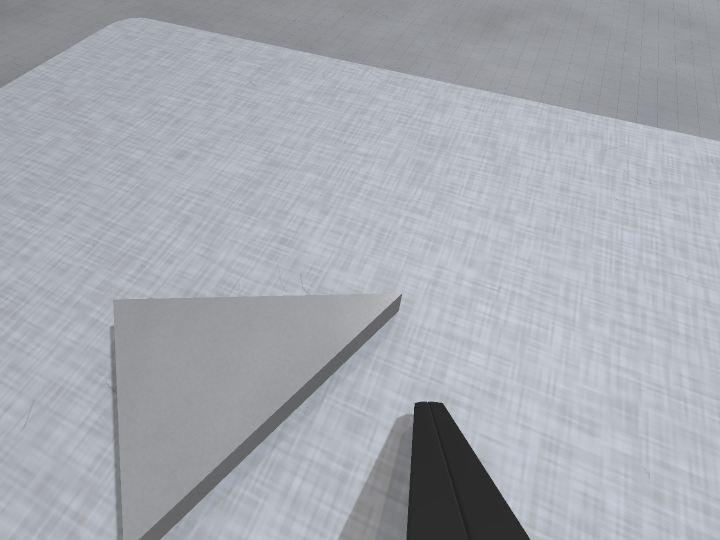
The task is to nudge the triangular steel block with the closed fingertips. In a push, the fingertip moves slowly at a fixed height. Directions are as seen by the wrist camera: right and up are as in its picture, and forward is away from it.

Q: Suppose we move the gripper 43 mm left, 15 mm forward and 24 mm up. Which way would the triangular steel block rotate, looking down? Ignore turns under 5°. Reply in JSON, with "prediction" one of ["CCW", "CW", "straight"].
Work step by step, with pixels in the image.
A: The push goes from (427, 411) to (276, 313).
In the image, it goes mostly left.
The center of mass is at (231, 369).
The push's line passes above the center of mass.
Pushing left, above the center of mass, turns it counterclockwise.
Answer: {"prediction": "CCW"}
